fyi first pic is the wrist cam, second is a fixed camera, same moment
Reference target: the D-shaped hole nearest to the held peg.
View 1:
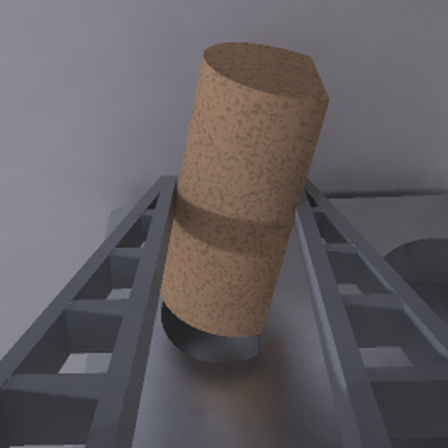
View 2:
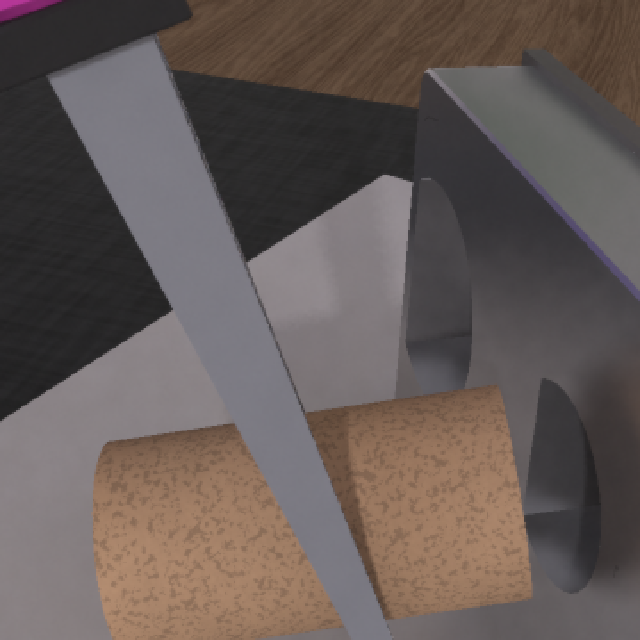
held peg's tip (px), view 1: (222, 292)
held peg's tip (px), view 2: (513, 489)
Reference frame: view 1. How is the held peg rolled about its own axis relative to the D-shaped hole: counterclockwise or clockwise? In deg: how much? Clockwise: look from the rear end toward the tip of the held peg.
1 degree clockwise
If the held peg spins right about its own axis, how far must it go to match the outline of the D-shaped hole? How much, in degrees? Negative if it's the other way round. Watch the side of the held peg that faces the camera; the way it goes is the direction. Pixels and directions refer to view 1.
1
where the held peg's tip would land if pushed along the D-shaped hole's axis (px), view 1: (223, 309)
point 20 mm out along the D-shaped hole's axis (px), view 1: (221, 262)
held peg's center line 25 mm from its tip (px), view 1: (241, 218)
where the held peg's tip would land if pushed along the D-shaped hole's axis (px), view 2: (554, 484)
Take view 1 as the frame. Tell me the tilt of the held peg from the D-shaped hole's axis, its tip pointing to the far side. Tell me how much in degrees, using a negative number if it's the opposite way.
-12
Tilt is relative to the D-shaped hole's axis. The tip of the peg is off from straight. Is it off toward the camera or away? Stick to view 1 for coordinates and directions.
toward
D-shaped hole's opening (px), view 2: (554, 484)
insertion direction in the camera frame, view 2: [0.96, -0.06, 0.29]
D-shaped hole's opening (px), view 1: (223, 309)
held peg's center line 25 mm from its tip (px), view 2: (367, 511)
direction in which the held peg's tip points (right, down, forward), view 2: [0.99, -0.15, 0.00]
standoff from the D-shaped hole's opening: 7.5 mm
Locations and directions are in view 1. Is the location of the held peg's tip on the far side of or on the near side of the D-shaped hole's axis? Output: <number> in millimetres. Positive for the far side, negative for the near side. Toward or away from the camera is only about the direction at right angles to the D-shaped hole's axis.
0.0
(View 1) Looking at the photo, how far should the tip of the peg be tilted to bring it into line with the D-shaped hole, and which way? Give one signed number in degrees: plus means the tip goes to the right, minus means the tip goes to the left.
13°
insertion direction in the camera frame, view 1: [0.01, 0.76, 0.65]
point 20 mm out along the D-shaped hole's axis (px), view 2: (443, 498)
